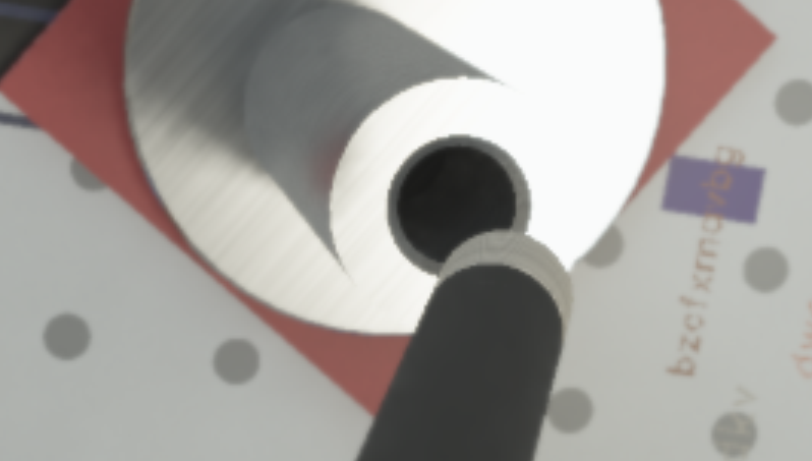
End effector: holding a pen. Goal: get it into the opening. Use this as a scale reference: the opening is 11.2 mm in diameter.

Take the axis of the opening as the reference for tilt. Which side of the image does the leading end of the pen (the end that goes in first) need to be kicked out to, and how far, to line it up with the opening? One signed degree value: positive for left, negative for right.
15.4°
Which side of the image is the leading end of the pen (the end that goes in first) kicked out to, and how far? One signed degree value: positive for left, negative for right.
-15.4°
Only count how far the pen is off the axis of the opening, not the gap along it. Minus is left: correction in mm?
3.4 mm
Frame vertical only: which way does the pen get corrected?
Toward the top
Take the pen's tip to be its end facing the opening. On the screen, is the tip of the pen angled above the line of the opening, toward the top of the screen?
Yes
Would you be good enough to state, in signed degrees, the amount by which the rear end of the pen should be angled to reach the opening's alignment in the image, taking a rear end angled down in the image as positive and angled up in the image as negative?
-3.3°
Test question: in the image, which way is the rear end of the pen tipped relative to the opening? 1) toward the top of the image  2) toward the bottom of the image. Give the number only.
2
